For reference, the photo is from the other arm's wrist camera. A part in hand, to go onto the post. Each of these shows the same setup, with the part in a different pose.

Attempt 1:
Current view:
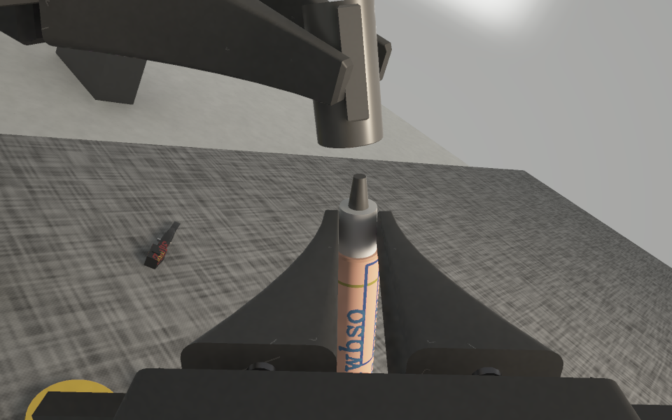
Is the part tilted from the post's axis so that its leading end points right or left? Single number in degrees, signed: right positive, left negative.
7.1

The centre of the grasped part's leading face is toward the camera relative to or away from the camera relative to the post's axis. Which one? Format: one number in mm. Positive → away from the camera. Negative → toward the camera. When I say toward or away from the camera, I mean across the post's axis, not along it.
-8.1

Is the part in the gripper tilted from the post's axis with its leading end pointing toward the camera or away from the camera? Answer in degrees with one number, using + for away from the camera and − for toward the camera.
-7.6

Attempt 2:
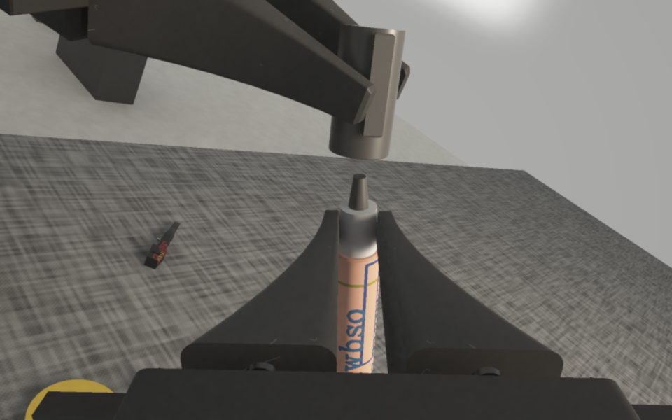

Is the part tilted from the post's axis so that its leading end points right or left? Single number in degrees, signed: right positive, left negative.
-4.1

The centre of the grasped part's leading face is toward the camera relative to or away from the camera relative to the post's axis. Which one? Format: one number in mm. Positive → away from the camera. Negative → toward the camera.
1.7

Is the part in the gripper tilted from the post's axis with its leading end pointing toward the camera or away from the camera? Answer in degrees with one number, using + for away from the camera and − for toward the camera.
-8.4

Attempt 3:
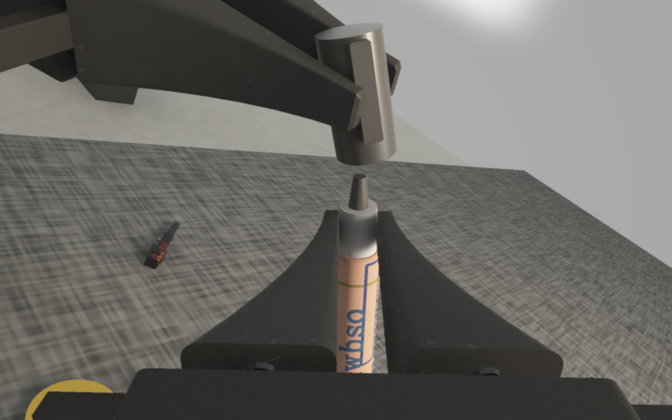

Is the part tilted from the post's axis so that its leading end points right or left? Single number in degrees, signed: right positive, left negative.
10.6

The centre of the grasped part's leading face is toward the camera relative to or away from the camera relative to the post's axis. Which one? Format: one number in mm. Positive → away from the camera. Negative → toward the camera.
0.8

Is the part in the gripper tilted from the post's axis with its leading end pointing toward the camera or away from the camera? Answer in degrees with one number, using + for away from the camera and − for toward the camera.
0.9

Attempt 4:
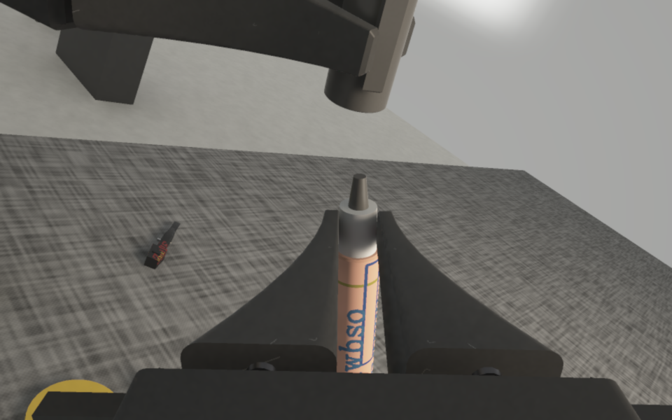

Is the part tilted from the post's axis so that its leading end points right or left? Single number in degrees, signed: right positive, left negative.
-11.7

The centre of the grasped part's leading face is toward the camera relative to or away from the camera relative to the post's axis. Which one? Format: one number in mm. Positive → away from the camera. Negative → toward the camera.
1.0

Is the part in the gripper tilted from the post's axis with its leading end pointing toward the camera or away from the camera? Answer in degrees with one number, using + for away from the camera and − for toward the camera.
6.2

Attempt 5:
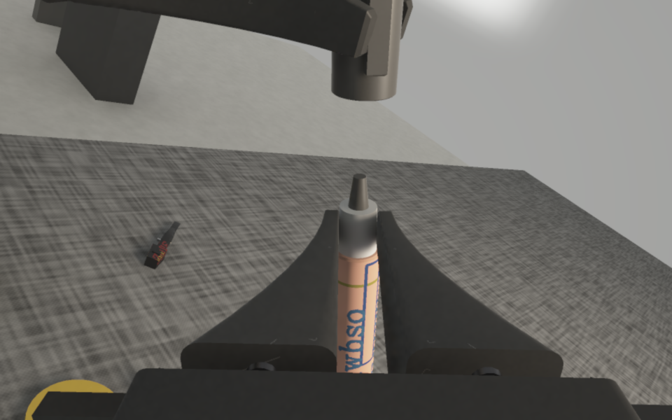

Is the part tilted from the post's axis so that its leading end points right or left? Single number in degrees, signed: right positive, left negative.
0.0

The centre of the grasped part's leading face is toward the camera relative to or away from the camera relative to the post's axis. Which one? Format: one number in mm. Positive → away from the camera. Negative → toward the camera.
0.0

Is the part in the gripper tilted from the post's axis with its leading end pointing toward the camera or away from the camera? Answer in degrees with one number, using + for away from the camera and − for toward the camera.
0.0

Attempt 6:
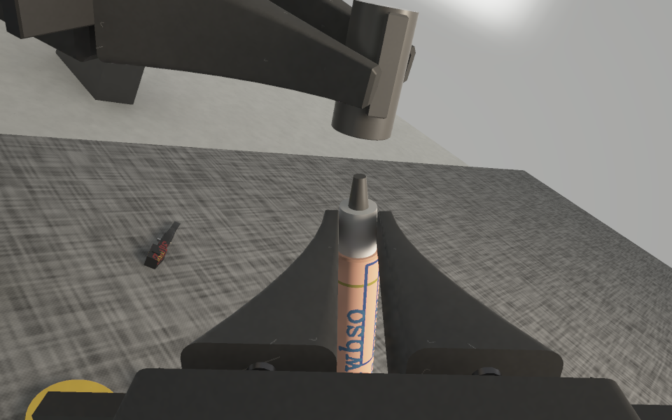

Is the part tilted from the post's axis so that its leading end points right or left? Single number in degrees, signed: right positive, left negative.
-8.7

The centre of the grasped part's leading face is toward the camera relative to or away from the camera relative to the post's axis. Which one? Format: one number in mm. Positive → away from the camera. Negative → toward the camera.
4.2

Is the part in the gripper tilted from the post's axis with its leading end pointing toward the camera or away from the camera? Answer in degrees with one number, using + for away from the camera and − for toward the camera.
-5.3

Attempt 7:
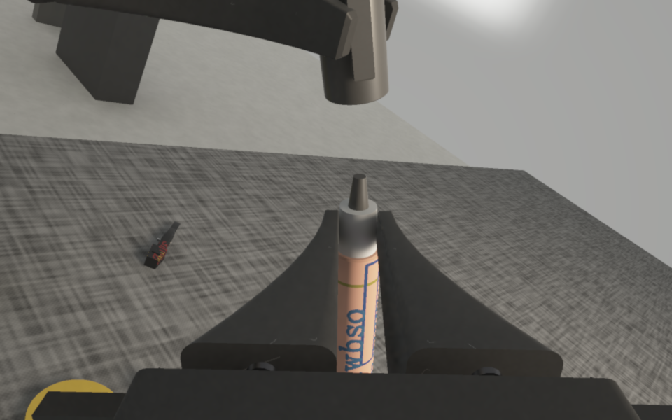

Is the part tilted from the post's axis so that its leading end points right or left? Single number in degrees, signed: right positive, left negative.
7.1

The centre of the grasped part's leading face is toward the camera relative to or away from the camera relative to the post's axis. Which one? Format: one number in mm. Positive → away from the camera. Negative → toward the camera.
0.8

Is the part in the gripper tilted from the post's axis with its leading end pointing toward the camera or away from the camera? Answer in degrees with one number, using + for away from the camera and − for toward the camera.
5.2

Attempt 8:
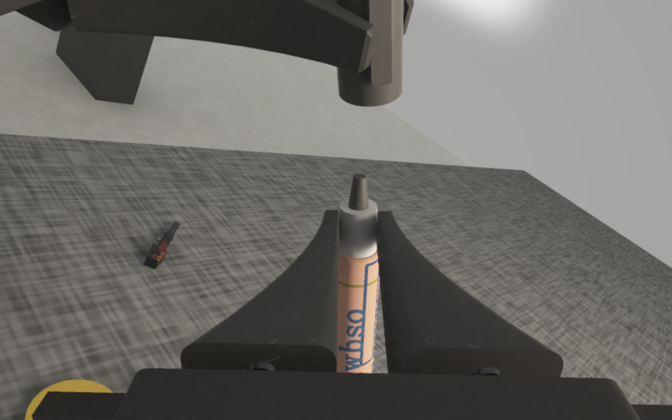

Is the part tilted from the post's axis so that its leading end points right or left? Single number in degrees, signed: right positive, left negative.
4.4

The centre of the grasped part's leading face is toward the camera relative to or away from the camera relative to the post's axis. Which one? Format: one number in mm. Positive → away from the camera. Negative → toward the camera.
3.4

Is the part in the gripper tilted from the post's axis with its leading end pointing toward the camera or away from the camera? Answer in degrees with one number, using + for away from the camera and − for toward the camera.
11.0
